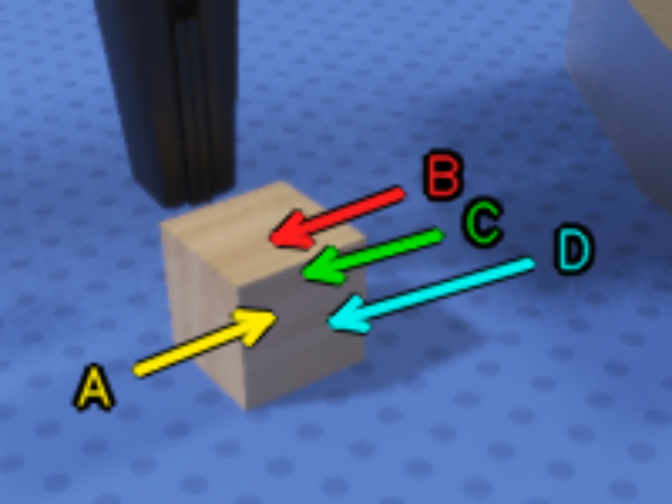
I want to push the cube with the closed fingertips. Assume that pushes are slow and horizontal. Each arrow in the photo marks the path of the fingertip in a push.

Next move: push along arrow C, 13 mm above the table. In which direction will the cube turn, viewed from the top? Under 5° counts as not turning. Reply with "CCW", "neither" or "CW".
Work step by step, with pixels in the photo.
The push goes from [437, 235] to [309, 272].
In the photo, it goes mostly left.
The center of mass is at [264, 292]. Projected to the push's height, it's at [264, 287].
The push's line passes through the center of mass.
Pushing left, through the center of mass, slides it with almost no turn.
Answer: neither
